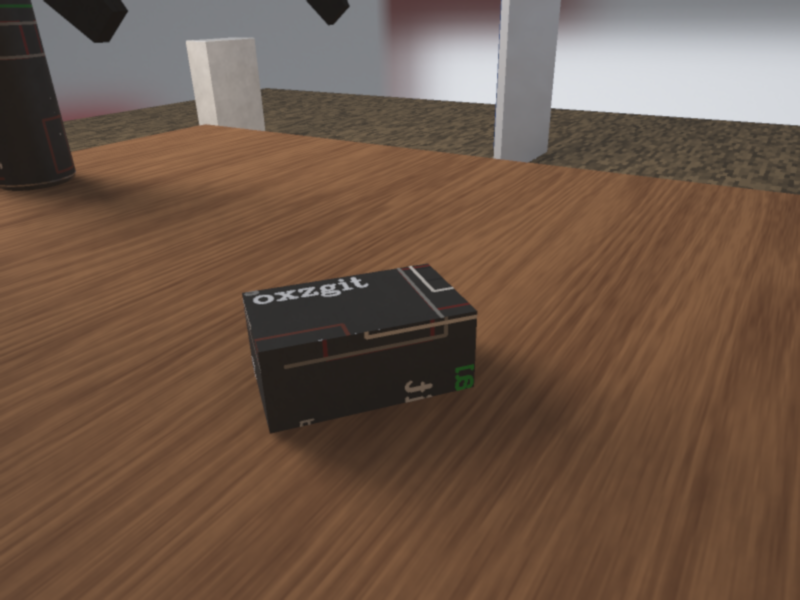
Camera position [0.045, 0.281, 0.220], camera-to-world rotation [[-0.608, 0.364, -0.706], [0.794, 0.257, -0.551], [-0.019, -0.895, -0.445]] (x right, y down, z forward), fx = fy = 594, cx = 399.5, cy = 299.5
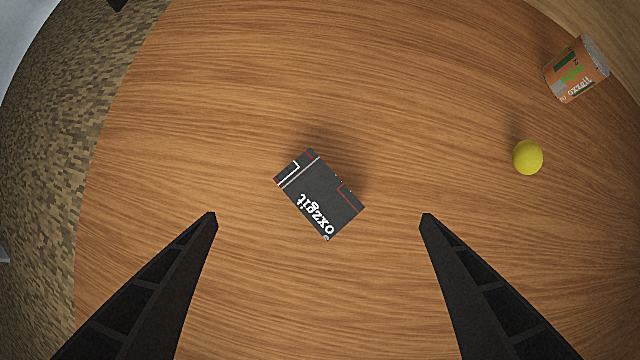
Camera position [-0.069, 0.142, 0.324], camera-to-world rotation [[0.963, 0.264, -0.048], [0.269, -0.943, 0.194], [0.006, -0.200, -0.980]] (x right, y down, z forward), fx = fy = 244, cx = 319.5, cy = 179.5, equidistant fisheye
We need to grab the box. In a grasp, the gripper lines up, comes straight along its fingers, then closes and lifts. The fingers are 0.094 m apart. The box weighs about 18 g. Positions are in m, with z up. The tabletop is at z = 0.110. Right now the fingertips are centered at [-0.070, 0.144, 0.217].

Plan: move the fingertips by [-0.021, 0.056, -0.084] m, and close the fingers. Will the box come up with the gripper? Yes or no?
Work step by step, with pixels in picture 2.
Open fingertips: [256, 152] and [368, 153]
Their height above the table: 0.023 m
Way in: clear.
The fingers overlap it by 0.010 m from their tips.
They meet a corner or a slope.
That's too steep for friction to hold.
Answer: No

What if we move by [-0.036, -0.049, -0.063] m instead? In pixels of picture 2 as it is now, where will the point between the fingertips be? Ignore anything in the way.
[250, 275]

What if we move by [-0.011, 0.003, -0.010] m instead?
[297, 209]
